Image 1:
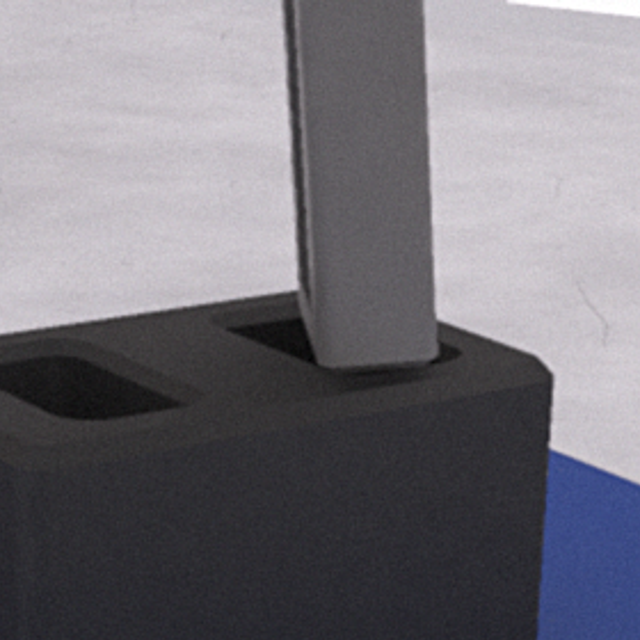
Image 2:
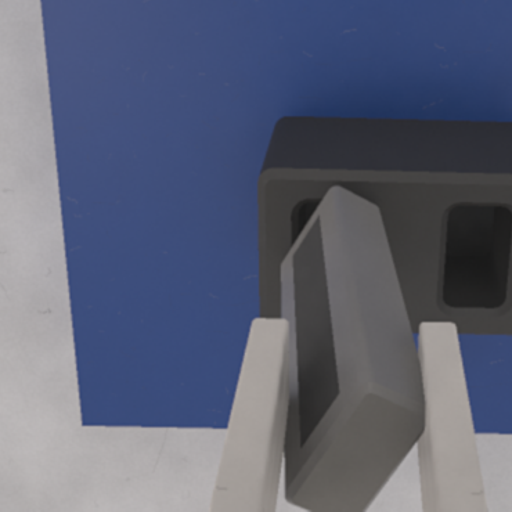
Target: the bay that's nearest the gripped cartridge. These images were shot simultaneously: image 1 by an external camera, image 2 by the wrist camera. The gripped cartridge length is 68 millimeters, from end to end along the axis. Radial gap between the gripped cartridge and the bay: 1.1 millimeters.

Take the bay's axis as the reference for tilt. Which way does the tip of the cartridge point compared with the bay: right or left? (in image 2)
Left
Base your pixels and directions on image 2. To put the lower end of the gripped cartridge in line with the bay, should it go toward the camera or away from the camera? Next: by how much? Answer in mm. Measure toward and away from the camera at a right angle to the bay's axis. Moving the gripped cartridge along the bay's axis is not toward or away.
Away, 5.6 mm
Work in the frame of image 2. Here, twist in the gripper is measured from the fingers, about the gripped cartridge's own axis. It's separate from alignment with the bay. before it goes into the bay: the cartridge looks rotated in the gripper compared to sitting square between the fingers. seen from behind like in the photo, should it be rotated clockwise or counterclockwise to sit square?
counterclockwise
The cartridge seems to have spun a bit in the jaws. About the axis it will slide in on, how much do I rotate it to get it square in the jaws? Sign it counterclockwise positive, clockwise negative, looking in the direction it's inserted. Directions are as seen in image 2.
30.2°
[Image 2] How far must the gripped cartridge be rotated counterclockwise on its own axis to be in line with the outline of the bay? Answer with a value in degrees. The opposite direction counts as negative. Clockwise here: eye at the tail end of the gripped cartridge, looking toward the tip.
30.2
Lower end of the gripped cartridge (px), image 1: (366, 337)
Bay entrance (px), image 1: (333, 335)
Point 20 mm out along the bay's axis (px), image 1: (339, 150)
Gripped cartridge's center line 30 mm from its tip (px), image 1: (353, 56)
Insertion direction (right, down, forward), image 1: [-0.03, 0.93, 0.37]
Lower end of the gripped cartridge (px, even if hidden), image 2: (329, 237)
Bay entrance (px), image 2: (330, 257)
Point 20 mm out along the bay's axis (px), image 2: (326, 306)
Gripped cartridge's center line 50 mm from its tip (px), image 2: (348, 380)
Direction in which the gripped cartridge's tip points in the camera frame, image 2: [-0.11, -0.33, 0.94]
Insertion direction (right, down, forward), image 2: [-0.01, -0.32, 0.95]
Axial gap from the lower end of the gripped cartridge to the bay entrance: 1.1 mm
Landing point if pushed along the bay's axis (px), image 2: (329, 234)
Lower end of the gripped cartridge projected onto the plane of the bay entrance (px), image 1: (366, 347)
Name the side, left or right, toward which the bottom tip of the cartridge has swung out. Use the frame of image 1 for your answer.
right
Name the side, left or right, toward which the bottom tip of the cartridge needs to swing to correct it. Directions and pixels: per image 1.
left
